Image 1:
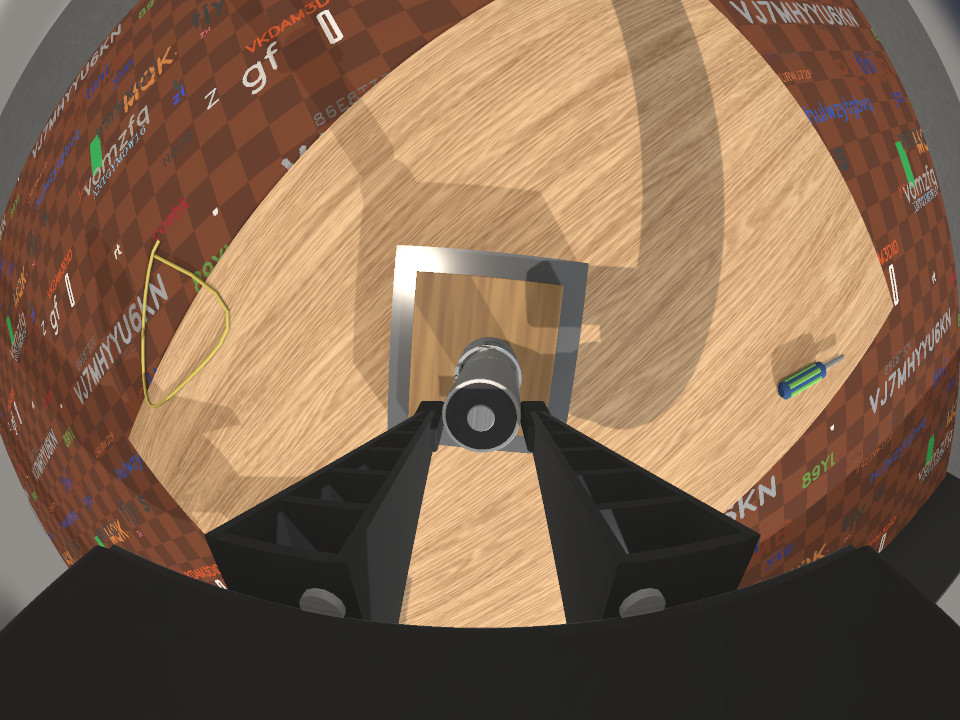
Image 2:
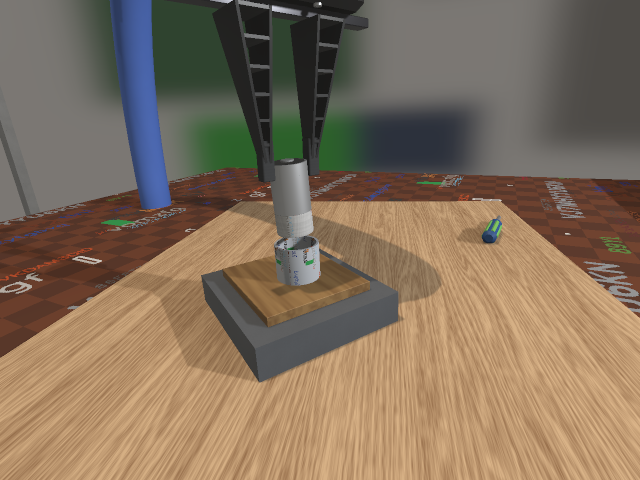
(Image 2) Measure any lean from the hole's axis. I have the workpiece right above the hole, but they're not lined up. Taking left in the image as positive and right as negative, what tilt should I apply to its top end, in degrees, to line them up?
-2°

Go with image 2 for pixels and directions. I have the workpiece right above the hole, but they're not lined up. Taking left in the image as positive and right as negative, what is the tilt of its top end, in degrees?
2°

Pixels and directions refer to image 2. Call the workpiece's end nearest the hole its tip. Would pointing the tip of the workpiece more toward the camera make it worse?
No

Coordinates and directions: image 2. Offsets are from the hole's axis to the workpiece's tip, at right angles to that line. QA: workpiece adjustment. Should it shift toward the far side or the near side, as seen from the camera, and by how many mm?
Near side, 2.5 mm

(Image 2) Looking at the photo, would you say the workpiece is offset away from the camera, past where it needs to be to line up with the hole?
Yes

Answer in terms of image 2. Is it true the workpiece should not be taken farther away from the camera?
Yes
